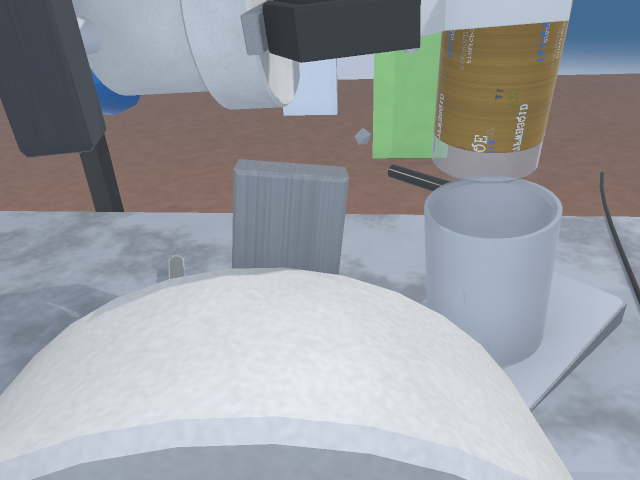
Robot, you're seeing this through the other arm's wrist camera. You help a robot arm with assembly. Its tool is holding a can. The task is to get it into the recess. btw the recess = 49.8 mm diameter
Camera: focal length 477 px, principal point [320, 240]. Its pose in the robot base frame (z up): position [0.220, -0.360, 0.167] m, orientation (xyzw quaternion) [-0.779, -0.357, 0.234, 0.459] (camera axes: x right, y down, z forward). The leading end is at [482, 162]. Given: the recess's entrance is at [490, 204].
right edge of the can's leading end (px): [532, 166]
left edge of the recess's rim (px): [433, 203]
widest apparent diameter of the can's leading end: 96 px
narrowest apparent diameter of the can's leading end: 39 px
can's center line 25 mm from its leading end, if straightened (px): [485, 109]
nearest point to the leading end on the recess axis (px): [491, 182]
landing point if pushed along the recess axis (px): [481, 183]
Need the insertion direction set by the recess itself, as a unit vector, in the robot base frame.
[0.00, 0.14, -0.99]
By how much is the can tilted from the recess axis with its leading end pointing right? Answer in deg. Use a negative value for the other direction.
-5
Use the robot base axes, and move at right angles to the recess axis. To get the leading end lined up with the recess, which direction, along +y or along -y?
-y
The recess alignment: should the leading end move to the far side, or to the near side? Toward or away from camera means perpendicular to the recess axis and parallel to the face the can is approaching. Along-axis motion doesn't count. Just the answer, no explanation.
near side
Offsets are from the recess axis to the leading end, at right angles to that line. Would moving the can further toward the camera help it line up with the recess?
Yes
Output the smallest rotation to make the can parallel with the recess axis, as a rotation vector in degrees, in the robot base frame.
[3, -4, -1]
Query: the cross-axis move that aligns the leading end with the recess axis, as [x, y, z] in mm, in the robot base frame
[14.3, -14.4, -2.0]
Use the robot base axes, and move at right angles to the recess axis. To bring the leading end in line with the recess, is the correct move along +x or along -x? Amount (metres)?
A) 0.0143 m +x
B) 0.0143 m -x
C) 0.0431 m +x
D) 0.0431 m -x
A
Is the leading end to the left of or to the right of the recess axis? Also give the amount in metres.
0.0042 m left
